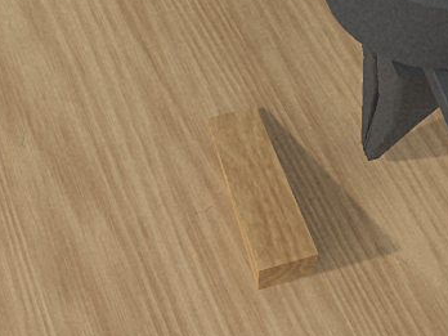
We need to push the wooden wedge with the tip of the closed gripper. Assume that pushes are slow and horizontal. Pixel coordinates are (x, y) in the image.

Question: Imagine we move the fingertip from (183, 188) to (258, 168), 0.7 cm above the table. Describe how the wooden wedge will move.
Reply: It slides, and turns clockwise by about 25° (seen from above).
